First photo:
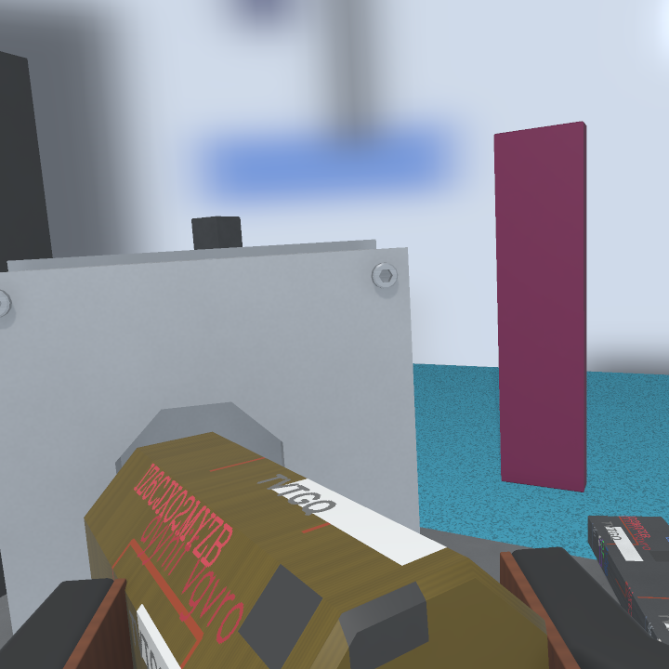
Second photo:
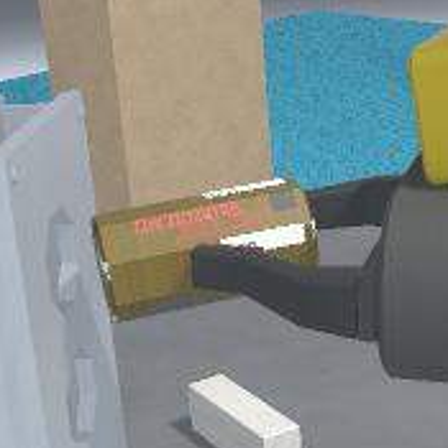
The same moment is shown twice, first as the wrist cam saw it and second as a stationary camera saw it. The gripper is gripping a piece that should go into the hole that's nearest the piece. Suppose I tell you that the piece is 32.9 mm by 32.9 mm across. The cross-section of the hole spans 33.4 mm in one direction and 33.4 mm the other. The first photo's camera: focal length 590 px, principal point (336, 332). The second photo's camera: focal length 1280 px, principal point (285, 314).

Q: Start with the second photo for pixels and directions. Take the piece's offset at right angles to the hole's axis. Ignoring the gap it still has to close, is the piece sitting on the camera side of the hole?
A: Yes

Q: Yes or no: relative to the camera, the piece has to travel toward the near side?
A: No

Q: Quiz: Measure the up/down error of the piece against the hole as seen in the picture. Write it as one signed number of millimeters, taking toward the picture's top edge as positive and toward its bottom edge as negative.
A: -3.2 mm

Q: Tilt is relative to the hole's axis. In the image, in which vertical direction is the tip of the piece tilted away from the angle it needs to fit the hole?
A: Down

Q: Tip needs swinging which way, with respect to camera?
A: Away from the camera.

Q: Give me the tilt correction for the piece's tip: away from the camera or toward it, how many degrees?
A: Away from the camera, 19°

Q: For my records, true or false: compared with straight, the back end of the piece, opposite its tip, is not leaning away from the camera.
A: False
